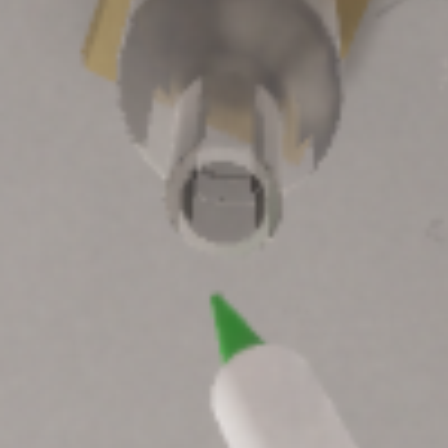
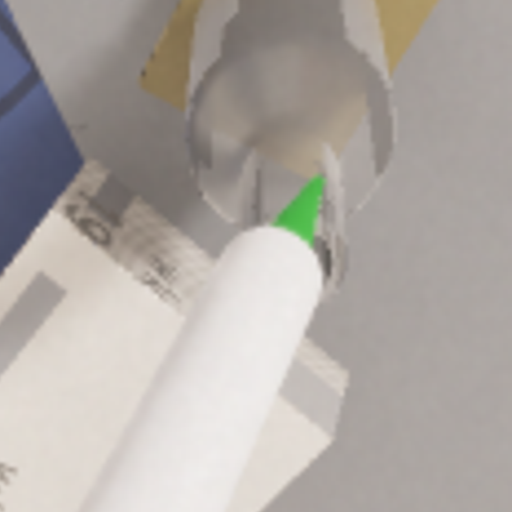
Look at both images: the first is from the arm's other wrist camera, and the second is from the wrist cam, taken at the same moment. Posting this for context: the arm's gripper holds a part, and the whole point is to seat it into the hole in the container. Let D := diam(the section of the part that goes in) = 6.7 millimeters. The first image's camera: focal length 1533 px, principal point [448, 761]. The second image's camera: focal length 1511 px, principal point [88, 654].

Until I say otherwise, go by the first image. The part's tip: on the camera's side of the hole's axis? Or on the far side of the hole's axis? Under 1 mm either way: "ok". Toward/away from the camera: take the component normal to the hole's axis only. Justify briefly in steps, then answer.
The first image: tip at [216, 298], hole at [223, 203]
The second image: tip at [317, 180], hole at [293, 265]
Let g be the gap along the axis, d the offset away from the first image's camera, and s the offset to the right in the first image
s ≈ -0.2 mm
In the first image it looks 9.7 mm out along the axis: 0.36 g + 0.93 d = 9.7
In the second image it looks -8.7 mm out along the axis: 0.45 g - 0.86 d - 0.24 s = -8.7
Solving: g = 0.3 mm, d = 10.3 mm
Answer: far side
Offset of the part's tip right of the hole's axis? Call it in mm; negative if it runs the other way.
-0.2
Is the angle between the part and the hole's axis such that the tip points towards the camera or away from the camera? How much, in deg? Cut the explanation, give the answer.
2° away
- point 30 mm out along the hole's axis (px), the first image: [215, 331]
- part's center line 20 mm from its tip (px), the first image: [257, 380]
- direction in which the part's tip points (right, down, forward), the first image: [-0.31, -0.62, 0.72]
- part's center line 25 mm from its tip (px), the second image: [265, 286]
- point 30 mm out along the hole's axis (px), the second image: [298, 408]
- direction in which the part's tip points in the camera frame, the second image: [0.31, -0.63, 0.71]
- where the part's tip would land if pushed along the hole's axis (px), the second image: [317, 179]
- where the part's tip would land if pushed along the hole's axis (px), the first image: [216, 297]
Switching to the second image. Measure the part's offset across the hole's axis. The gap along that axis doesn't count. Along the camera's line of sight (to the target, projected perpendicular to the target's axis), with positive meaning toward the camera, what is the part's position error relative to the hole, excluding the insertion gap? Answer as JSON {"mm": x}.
{"mm": 9.8}
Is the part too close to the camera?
Yes.
